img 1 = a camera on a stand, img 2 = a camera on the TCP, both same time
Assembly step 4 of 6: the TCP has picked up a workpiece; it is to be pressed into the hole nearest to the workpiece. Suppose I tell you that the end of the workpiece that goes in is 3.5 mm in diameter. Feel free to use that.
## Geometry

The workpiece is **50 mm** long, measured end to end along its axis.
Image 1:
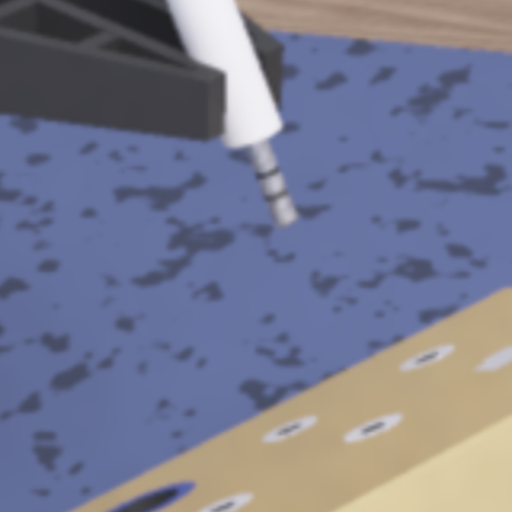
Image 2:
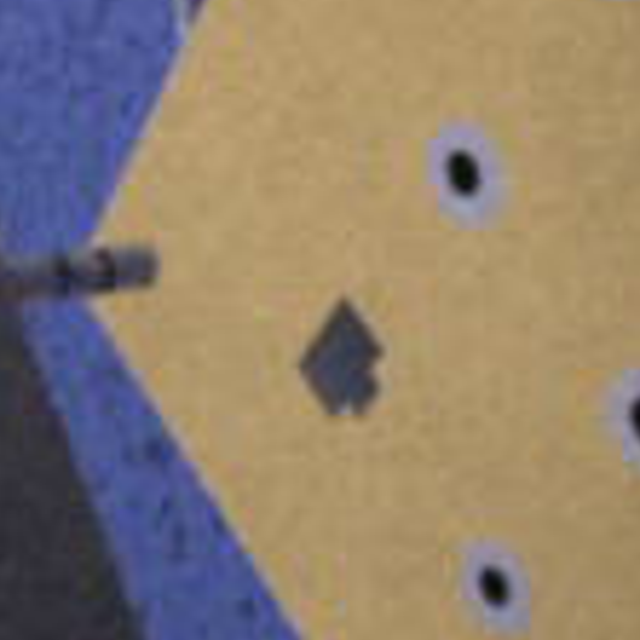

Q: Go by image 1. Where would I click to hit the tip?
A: (287, 223)
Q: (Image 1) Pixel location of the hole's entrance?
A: (373, 428)
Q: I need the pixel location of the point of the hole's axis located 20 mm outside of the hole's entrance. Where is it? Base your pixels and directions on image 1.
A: (321, 305)
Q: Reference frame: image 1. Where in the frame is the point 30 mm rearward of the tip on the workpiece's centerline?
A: (212, 31)
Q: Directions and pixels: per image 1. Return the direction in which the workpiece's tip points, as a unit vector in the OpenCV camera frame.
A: [0.29, 0.88, 0.38]
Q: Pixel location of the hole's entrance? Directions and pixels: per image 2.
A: (463, 173)
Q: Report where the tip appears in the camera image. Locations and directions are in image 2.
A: (151, 264)
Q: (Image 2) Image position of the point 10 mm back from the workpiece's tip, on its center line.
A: (32, 278)
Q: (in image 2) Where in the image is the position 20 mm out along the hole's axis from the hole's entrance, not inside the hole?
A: (285, 225)
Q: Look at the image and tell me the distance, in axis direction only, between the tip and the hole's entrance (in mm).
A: 33 mm
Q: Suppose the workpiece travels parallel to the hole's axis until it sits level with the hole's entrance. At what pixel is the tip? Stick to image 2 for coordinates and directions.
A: (463, 173)
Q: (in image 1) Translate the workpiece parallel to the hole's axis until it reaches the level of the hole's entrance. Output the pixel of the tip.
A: (372, 428)
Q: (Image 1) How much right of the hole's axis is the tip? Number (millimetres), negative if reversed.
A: 0
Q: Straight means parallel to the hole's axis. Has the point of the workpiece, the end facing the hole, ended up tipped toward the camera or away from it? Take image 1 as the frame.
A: Away from it
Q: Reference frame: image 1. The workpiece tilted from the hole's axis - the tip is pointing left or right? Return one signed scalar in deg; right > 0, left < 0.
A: -1
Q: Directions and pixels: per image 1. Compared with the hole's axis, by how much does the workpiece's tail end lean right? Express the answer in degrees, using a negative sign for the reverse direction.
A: +1
